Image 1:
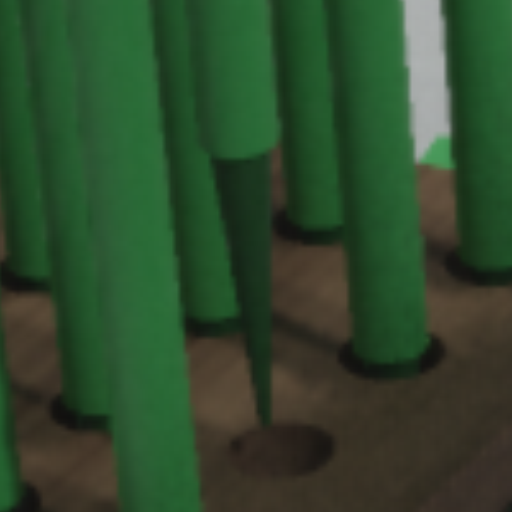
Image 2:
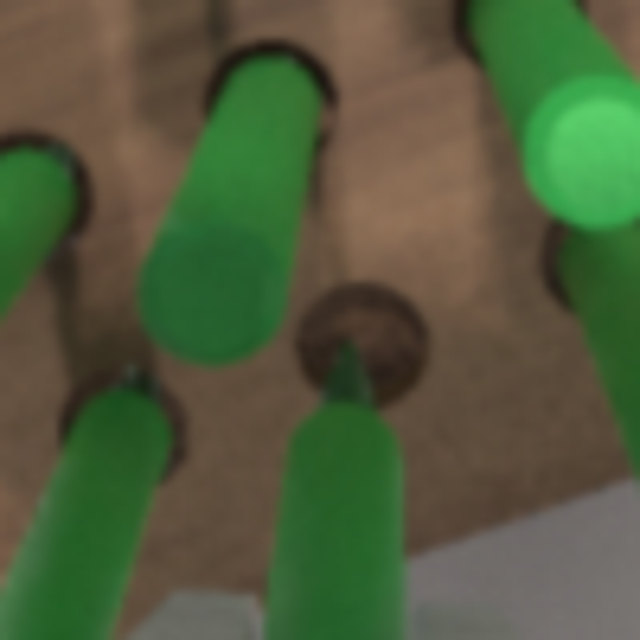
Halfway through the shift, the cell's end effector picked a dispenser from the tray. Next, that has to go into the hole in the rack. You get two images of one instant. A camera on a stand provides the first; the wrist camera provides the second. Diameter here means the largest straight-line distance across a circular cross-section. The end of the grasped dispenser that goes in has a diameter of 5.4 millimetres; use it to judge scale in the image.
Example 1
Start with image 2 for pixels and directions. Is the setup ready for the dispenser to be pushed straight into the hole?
Yes. It's lined up and straight, so guide it straight in.

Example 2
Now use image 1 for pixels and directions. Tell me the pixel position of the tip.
(265, 423)

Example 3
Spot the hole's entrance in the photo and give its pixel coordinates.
(281, 450)

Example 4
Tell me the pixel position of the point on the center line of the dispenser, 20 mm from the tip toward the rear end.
(246, 226)

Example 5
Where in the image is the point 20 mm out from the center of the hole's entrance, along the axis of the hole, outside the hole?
(262, 254)

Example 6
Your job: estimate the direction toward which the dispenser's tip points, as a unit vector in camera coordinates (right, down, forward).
[0.05, 0.79, 0.61]

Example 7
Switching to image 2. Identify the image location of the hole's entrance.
(363, 346)

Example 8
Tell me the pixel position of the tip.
(349, 346)

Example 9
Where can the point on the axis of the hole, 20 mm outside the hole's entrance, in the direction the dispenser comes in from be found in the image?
(361, 418)

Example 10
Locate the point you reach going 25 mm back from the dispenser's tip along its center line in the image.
(344, 442)

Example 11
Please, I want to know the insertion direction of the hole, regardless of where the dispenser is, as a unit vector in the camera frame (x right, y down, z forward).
[0.00, -0.17, 0.98]

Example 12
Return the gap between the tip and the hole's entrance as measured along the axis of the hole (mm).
2.9

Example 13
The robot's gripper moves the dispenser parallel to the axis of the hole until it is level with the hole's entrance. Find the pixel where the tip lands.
(349, 337)

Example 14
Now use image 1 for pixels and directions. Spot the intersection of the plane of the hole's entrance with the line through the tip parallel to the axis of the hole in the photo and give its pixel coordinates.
(267, 451)
